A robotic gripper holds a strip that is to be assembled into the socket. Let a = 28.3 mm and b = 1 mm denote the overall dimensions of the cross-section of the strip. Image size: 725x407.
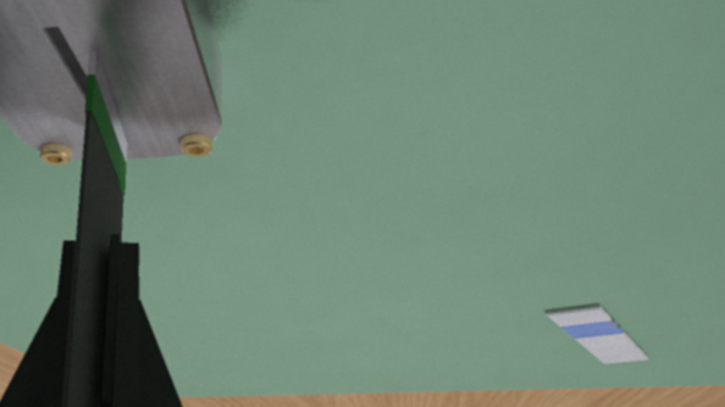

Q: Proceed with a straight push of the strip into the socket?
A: No. Swing the strip's back end 2° to the left, pivoting on its tip. Roll it 6° anticlockwise, as seen from its back end. Shift the strip 4.5 mm to the left and 3.8 mm nearer to the camera. Then push it straight in.
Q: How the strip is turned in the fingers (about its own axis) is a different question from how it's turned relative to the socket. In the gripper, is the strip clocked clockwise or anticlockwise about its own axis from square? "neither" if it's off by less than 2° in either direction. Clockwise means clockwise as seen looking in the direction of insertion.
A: Anticlockwise
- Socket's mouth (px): (83, 84)
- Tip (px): (110, 102)
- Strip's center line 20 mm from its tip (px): (103, 219)
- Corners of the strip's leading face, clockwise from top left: (89, 52), (96, 51), (127, 142), (121, 143)
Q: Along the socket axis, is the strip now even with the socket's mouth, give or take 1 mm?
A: Yes
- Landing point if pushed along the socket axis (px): (110, 99)
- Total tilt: 2°
